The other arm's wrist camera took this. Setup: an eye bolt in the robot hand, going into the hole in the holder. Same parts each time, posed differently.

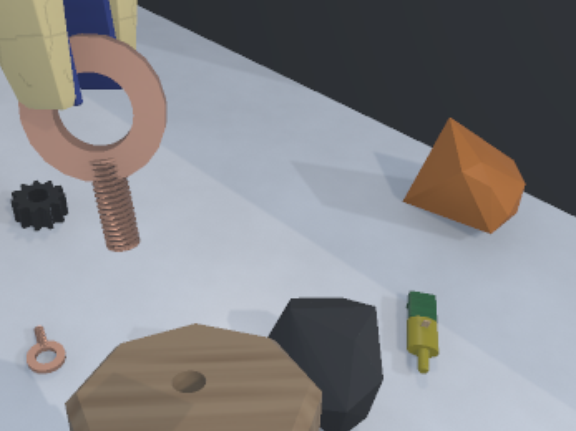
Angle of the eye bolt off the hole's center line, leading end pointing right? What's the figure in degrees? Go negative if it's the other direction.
+5.2
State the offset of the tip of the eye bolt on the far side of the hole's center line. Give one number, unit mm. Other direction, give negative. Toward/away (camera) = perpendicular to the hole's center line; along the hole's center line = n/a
+6.7
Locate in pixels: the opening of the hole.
(188, 381)
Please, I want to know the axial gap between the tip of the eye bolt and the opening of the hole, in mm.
20.7 mm

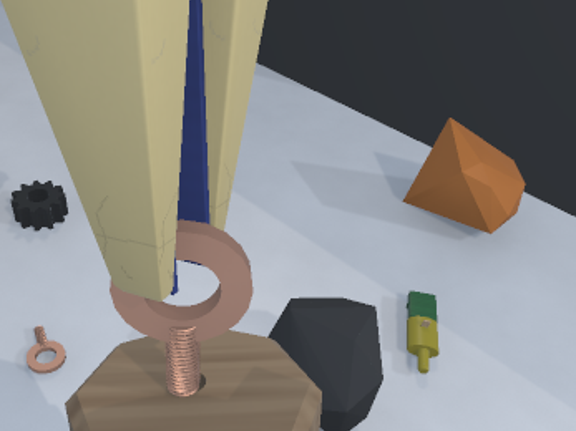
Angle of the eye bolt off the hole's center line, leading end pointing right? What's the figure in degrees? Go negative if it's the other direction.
-2.4
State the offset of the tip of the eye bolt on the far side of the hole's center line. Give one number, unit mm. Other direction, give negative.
-1.3
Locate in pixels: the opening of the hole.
(188, 381)
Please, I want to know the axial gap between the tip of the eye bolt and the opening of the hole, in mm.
0.5 mm

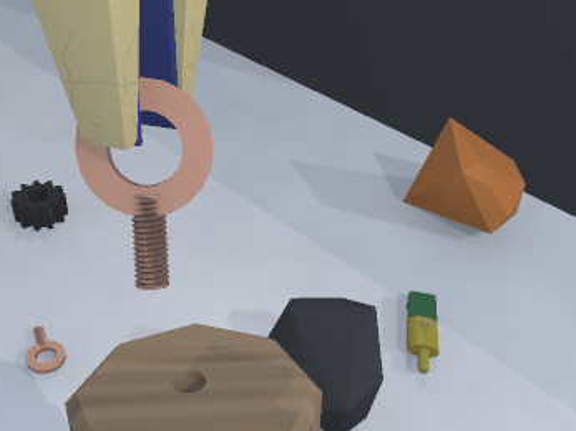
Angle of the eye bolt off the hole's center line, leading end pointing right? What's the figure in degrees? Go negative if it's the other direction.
-1.8
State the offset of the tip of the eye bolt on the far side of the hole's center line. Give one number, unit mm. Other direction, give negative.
+2.9
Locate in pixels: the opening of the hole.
(188, 381)
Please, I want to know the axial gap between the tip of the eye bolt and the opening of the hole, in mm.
15.6 mm

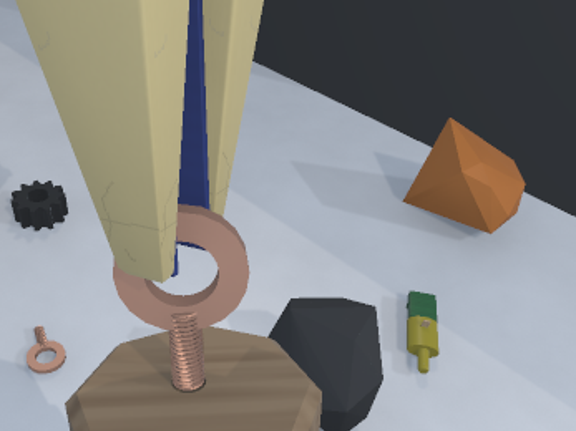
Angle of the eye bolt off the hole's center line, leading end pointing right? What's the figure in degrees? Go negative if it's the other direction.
0.0
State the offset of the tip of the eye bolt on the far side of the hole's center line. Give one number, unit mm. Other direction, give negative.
0.0
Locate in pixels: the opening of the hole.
(188, 381)
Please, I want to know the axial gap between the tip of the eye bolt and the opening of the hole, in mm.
0.1 mm

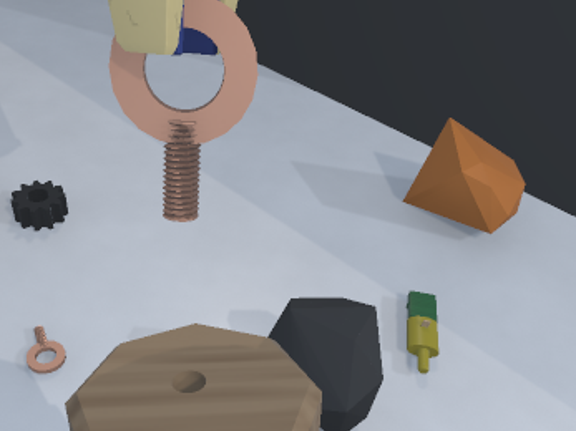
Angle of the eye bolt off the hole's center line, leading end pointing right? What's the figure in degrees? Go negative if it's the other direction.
-4.8
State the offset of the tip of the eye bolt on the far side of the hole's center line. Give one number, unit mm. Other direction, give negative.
+4.0
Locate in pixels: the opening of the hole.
(188, 381)
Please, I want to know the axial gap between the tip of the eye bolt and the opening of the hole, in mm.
25.5 mm

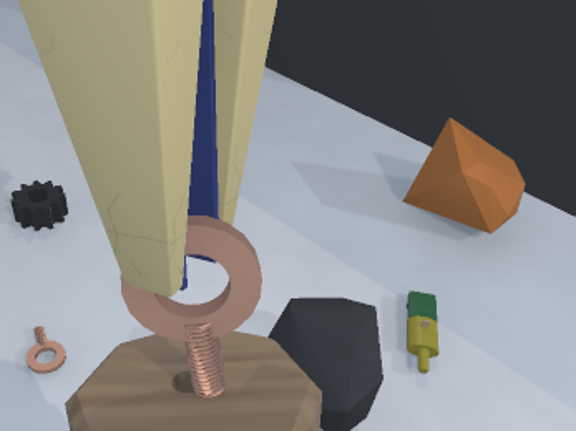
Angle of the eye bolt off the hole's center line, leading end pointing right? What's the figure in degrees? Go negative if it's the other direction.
+5.2
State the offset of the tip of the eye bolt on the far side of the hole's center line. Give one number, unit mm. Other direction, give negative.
-2.0
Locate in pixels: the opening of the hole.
(188, 381)
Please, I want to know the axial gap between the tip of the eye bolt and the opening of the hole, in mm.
0.4 mm

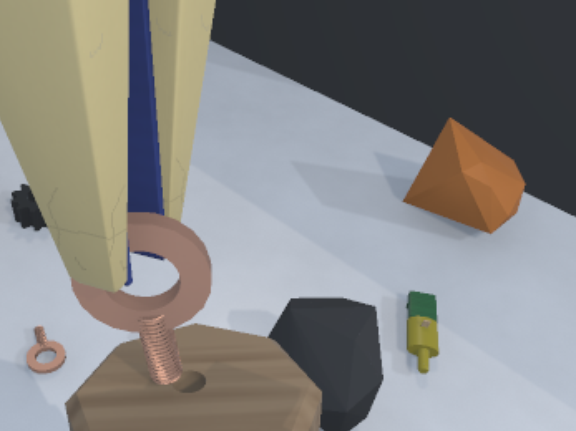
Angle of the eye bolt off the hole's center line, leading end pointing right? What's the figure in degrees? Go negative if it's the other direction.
+6.0
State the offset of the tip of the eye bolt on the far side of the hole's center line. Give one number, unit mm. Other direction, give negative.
+1.2
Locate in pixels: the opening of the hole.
(188, 381)
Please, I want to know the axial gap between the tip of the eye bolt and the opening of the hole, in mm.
1.0 mm

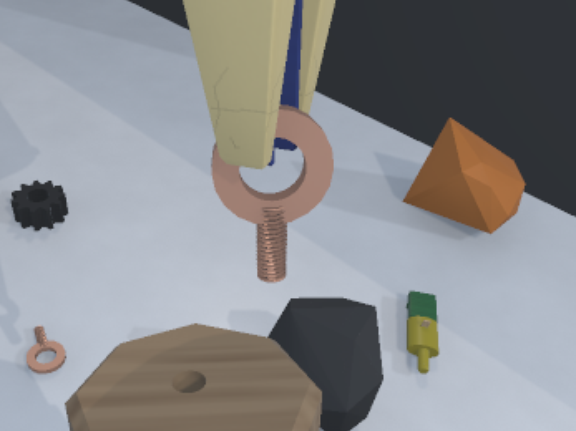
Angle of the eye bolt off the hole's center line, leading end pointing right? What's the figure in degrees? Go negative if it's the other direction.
+0.9
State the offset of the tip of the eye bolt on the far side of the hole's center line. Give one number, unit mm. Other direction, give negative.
+15.2
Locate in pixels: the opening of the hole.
(188, 381)
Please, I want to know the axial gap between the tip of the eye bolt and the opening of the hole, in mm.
9.7 mm
